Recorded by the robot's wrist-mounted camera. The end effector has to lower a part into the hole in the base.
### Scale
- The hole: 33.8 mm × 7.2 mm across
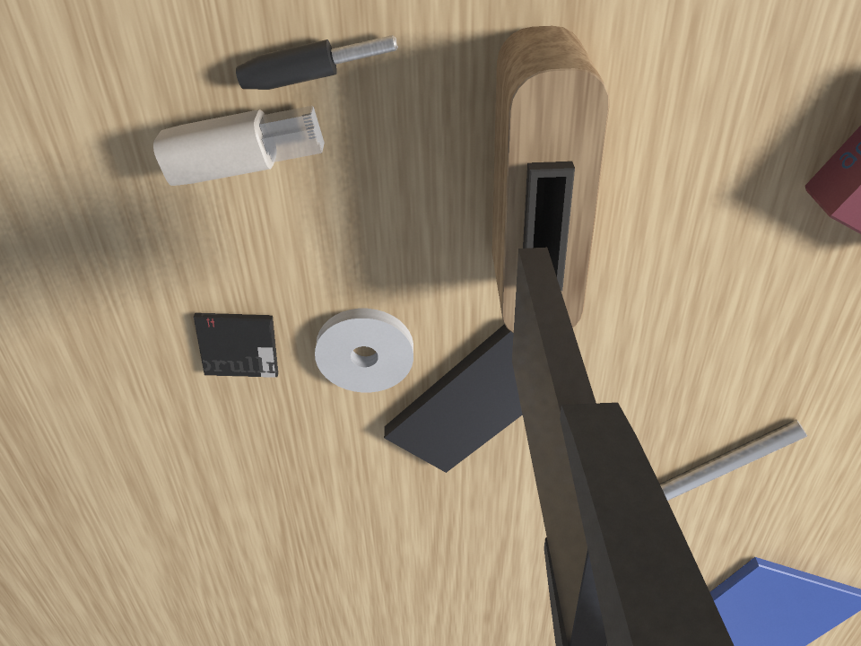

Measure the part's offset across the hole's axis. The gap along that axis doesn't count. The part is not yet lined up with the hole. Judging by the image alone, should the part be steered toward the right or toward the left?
Toward the right
